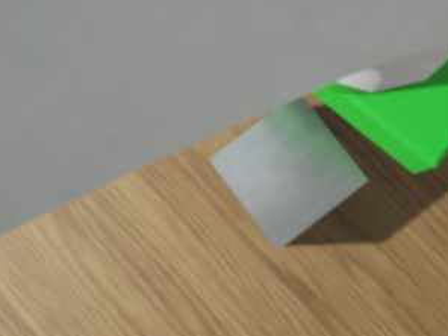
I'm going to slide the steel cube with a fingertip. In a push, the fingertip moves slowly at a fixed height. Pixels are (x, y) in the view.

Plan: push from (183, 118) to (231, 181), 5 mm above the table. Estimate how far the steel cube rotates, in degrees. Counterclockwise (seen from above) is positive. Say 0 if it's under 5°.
28
